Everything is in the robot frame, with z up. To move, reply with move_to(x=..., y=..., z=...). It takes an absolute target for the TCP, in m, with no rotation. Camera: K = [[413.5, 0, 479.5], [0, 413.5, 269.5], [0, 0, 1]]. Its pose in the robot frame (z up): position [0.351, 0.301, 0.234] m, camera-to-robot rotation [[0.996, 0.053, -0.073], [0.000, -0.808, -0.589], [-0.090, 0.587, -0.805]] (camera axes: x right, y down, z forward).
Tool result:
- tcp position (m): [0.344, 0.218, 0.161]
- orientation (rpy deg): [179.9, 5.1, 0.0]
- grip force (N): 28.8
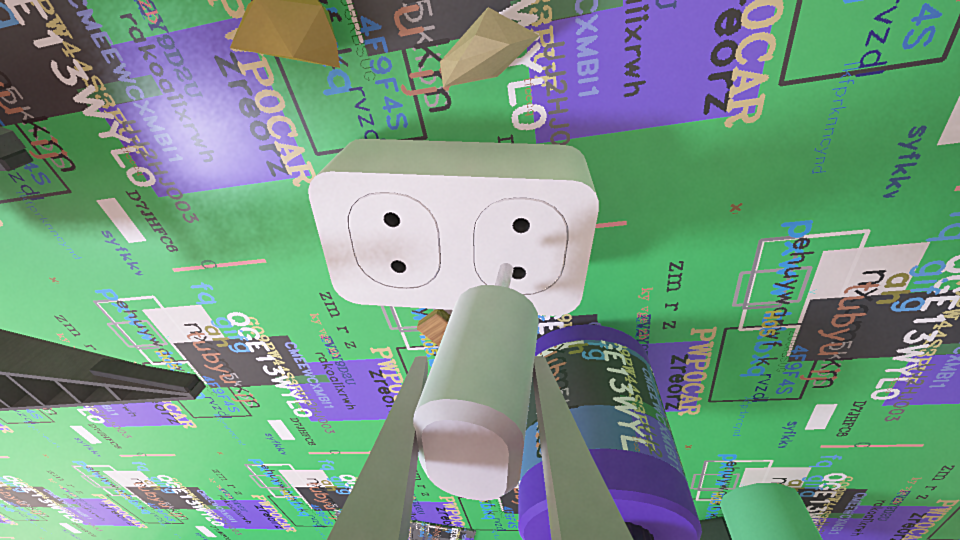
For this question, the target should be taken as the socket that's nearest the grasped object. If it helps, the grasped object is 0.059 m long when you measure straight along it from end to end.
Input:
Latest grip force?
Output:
28.8 N

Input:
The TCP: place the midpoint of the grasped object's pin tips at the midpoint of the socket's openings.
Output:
move_to(x=0.348, y=0.227, z=0.150)

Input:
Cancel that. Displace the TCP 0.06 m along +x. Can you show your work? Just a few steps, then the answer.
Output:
Now at [0.344, 0.218, 0.161]
Move by [0.060, 0.000, 0.000]
x: 0.344 + 0.060 = 0.404
y: 0.218 + 0.000 = 0.218
z: 0.161 + 0.000 = 0.161
=> move_to(x=0.404, y=0.218, z=0.161)
